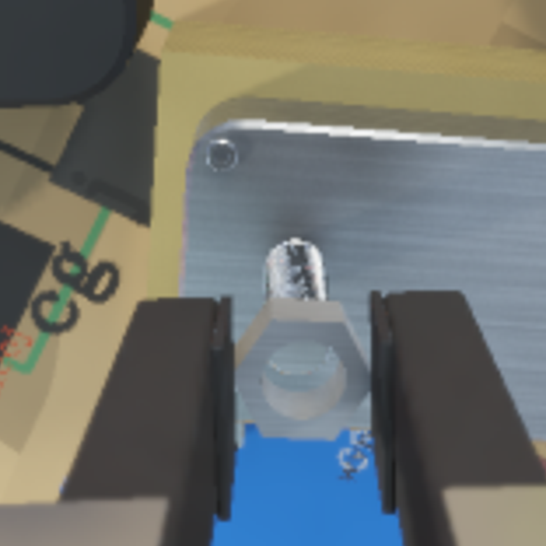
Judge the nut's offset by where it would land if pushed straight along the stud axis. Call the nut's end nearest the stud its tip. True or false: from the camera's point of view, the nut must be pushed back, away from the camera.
True
